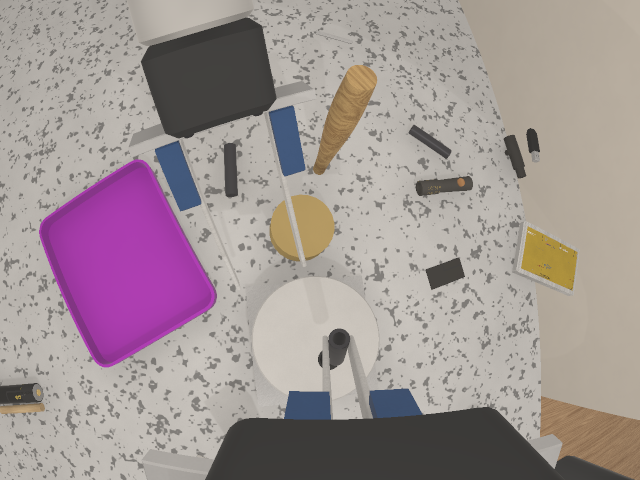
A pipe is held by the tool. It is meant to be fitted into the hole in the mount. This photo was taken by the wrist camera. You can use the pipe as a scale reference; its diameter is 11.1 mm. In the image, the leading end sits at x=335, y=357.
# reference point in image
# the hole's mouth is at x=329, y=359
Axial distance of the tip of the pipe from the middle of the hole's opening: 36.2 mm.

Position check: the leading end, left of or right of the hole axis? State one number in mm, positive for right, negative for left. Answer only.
-2.0

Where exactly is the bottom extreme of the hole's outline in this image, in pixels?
x=329, y=368

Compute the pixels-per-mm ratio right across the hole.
1.4

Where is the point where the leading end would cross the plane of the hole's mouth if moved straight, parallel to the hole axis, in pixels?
x=326, y=356

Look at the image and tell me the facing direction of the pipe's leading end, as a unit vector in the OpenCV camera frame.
[0.00, 0.54, 0.84]

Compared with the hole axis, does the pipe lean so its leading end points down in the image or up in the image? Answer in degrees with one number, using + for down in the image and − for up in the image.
+13

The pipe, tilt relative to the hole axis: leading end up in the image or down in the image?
down

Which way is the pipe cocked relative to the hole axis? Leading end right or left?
right

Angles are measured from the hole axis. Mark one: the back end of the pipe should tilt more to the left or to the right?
right

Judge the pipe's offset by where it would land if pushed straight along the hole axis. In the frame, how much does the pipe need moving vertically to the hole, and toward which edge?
2.0 mm, toward the bottom edge
